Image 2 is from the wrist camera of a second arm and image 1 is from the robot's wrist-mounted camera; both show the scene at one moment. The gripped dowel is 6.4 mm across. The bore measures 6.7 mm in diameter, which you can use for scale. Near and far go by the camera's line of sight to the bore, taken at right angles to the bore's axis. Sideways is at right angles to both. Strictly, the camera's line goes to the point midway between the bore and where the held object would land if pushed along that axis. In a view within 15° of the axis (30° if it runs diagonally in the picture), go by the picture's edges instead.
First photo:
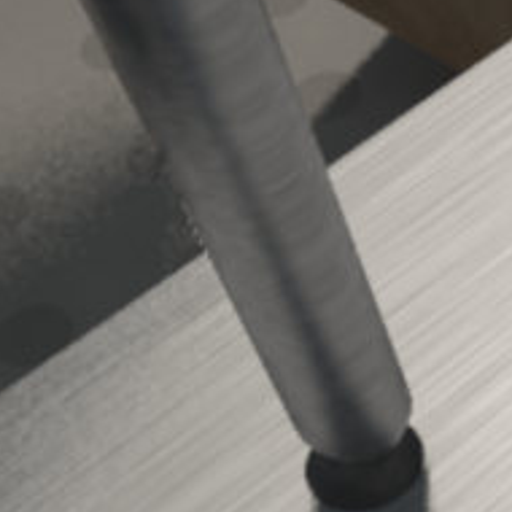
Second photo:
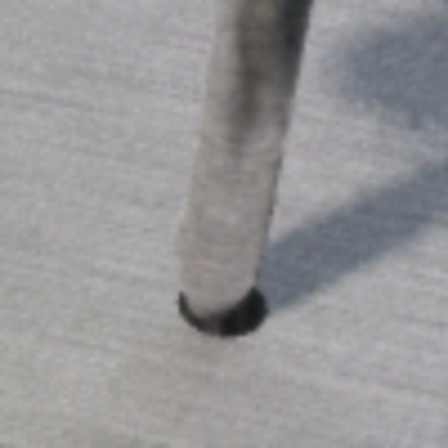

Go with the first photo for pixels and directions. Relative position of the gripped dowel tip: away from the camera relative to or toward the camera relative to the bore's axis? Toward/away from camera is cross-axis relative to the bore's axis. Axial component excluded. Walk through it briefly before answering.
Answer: The first photo: bottom at [368, 443], bore at [365, 462]
The second photo: bottom at [210, 306], bore at [222, 306]
Let g be the gap along the axis, d the offset away from the first photo's camera, and s the offset to the right in the first photo
s ≈ 0.6 mm
In the first photo it looks 0.9 mm out along the axis: 0.6 g + 0.8 d = 0.9
In the second photo it looks -0.2 mm out along the axis: 0.73 g - 0.63 d + 0.24 s = -0.2
Solving: g = 0.3 mm, d = 0.9 mm
=> away
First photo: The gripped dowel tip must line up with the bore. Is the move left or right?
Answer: left
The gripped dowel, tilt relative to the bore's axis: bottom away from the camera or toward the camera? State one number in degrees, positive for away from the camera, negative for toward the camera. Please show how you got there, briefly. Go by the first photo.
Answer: Bottom at [368, 443]
30 mm back along its center line: [208, 78]
If it were straight, that would be at [160, 55]
The difference has a component of 36.3 px toward the camera
At about 16.96 px/mm, that's 36.3 / 16.96 = 2.1 mm
Its top leans asin(2.1 / 30) = 4° that way, so its bottom points away from the camera
=> 4
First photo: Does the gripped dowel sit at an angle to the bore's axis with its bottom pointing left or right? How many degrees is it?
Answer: 2° left
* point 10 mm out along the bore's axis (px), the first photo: [308, 359]
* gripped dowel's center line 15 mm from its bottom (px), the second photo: [239, 141]
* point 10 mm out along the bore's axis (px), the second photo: [243, 205]
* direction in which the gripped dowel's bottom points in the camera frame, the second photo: [0.00, 0.69, 0.72]
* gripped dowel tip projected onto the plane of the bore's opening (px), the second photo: [209, 309]
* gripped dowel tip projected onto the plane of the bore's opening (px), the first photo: [369, 446]
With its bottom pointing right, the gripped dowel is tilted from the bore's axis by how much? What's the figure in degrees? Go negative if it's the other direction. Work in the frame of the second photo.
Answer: 1
